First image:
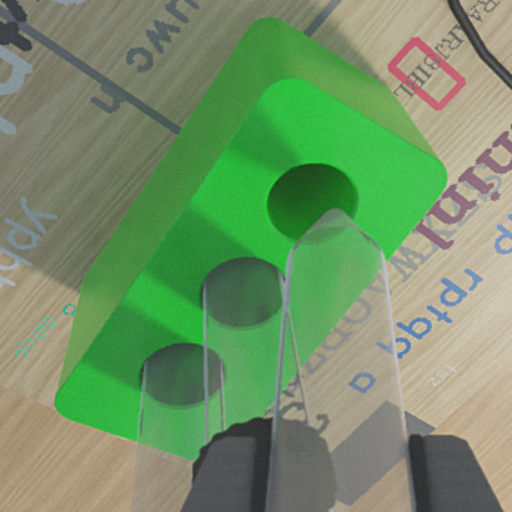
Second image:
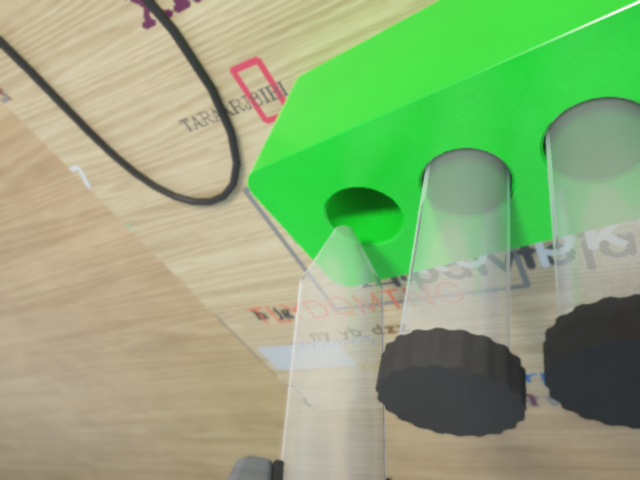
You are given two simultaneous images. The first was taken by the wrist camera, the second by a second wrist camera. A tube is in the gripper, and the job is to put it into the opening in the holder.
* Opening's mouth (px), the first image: (311, 204)
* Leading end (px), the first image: (335, 218)
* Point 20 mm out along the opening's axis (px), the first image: (325, 251)
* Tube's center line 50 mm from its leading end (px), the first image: (338, 380)
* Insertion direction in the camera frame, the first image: [-0.17, -0.42, 0.89]
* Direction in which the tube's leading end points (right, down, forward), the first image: [0.00, -0.45, 0.89]
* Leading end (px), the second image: (343, 231)
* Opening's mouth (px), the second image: (363, 218)
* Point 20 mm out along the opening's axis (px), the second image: (349, 272)
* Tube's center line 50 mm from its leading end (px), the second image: (335, 408)
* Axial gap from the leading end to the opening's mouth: 7.6 mm
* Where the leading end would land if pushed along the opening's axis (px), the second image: (349, 212)
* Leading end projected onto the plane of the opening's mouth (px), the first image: (329, 201)

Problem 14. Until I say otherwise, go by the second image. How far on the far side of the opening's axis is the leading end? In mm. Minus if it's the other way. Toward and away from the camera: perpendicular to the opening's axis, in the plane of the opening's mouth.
-0.6

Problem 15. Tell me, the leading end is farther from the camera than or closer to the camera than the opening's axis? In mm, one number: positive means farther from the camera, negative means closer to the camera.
-0.6

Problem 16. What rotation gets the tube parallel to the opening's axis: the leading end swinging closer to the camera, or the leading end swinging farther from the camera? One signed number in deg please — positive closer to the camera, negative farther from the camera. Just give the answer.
-1

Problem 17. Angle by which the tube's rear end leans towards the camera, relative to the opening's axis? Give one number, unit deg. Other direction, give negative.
-1

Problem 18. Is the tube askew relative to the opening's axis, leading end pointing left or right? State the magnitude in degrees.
Left, 10 degrees

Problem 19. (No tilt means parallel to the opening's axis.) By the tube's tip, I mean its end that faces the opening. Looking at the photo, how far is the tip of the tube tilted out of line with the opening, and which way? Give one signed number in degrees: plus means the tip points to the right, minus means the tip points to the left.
-10°

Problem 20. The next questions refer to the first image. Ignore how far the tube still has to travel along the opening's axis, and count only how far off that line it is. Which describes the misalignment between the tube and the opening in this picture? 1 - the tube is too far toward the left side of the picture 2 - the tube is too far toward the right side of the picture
2

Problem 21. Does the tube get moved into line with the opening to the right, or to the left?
left
